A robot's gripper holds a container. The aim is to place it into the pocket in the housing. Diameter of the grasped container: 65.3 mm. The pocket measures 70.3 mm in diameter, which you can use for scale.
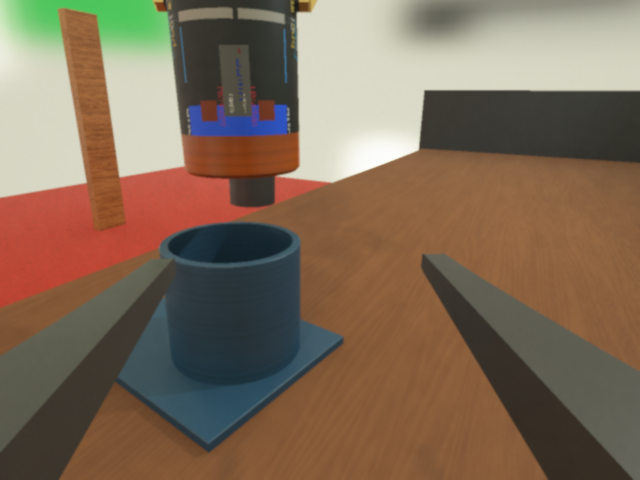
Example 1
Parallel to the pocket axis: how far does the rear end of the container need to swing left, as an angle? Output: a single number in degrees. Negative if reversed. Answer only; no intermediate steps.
-1
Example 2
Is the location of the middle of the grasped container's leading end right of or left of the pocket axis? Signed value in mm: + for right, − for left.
+9
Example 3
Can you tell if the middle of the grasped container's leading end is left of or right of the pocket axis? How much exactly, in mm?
9 mm right
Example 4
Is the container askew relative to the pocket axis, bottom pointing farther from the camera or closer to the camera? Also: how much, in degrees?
1° closer
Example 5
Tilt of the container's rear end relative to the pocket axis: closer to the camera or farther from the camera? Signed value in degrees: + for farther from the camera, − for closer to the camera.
+1
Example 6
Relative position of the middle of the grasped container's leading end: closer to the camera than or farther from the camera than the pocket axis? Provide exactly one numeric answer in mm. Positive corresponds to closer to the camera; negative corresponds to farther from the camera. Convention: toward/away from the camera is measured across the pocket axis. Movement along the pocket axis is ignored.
-13
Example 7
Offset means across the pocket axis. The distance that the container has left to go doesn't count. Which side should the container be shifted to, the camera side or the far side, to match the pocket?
The camera side, 13 mm.
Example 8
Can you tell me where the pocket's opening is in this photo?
(232, 240)
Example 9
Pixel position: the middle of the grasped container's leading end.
(243, 169)
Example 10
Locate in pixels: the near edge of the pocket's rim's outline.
(231, 263)
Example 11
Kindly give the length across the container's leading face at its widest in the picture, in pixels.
108
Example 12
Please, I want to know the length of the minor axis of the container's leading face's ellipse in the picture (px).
16
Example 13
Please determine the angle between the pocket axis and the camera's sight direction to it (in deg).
71
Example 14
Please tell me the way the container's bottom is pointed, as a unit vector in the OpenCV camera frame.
[0.01, 0.95, 0.32]
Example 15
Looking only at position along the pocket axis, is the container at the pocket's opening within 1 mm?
no
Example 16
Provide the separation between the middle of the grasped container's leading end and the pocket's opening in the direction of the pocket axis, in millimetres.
39
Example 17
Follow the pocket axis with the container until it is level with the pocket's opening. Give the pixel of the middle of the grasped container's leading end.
(246, 233)
